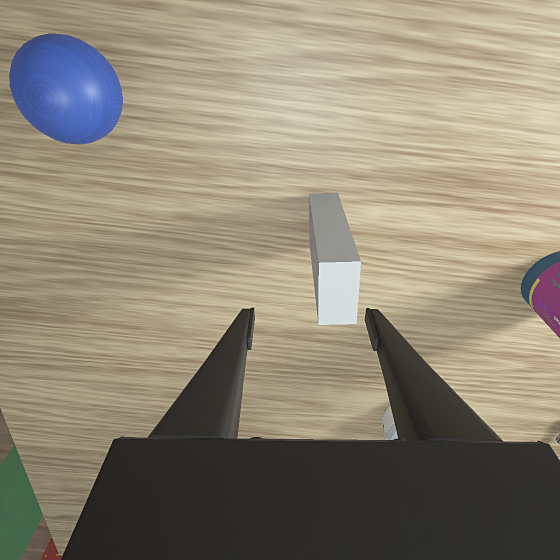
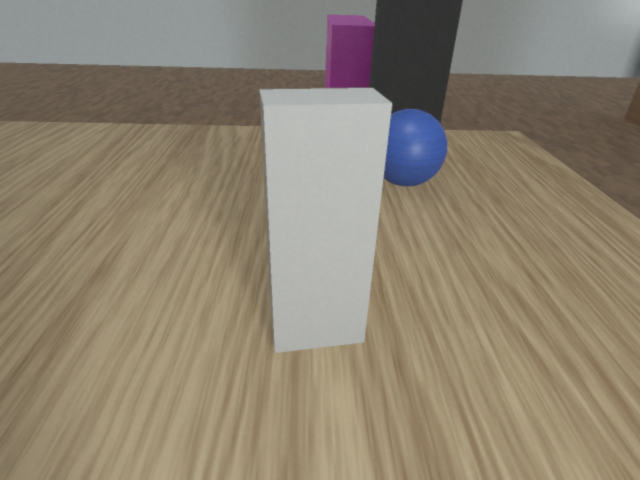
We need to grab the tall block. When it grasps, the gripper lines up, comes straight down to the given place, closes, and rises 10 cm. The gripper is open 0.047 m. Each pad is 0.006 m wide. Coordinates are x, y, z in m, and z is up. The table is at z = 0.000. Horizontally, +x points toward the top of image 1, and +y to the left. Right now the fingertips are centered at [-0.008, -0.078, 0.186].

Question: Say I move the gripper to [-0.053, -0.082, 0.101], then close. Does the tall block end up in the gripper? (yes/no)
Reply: no

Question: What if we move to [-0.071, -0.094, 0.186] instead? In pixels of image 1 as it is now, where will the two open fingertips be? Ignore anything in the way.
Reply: [290, 412] and [382, 413]

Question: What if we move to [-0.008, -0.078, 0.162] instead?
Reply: [258, 283] and [356, 283]
